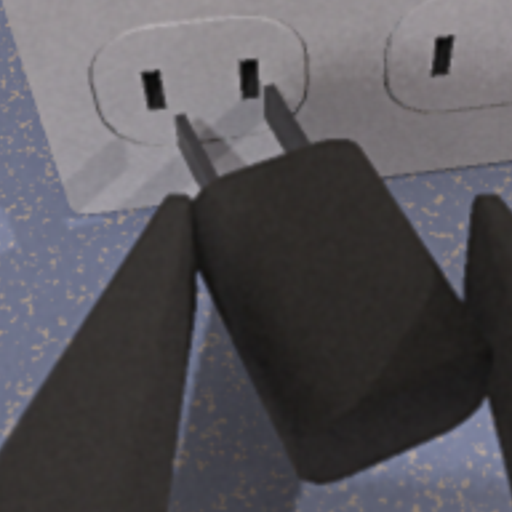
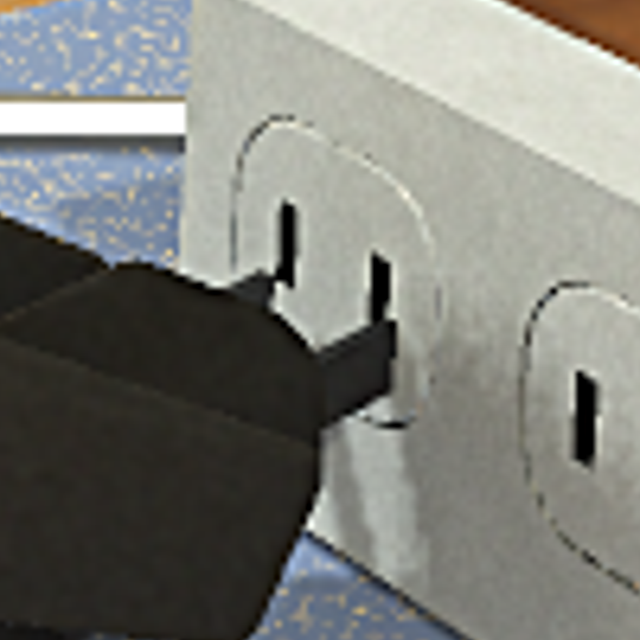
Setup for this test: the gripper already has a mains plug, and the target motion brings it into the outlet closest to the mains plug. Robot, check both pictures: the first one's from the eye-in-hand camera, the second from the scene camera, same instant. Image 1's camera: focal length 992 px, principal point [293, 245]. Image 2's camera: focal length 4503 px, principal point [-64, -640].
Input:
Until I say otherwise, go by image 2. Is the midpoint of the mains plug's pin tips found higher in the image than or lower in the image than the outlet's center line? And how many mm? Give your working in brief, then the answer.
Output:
Tip at [328, 329], outlet at [332, 271]
Gap along the axis ≈ 2.1 mm
Pushed straight in, it lands at [348, 324]
Its miss has a component of 55.0 px down in the image
Scale that way ≈ 12.14 px/mm
Offset = 55.0 / 12.14 = 4.5 mm
So: 4.5 mm lower
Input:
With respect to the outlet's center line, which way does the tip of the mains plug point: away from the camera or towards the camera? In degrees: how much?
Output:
14° away
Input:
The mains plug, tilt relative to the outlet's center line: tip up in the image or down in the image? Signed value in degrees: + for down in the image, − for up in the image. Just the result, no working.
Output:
-8
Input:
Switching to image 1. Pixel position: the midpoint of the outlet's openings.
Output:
[201, 85]
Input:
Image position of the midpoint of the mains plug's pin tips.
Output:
[224, 113]
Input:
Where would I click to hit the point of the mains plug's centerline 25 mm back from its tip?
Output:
[303, 252]
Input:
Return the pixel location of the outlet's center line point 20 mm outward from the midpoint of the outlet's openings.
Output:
[217, 203]
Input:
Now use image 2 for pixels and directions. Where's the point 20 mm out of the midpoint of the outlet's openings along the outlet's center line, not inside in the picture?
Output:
[139, 317]
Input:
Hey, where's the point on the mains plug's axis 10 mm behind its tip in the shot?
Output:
[256, 365]
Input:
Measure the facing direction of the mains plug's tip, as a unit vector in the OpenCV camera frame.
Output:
[0.66, -0.14, 0.74]
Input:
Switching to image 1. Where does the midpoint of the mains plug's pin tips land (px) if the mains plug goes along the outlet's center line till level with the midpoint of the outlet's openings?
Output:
[222, 102]
